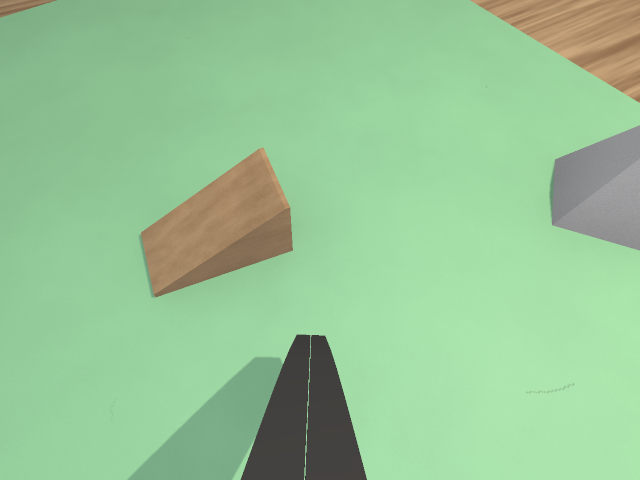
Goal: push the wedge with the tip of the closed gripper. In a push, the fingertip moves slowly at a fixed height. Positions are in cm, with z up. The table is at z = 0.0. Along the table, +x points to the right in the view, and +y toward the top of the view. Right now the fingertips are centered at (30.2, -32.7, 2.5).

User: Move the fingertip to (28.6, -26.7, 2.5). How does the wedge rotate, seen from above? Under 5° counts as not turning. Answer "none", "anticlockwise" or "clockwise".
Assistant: anticlockwise
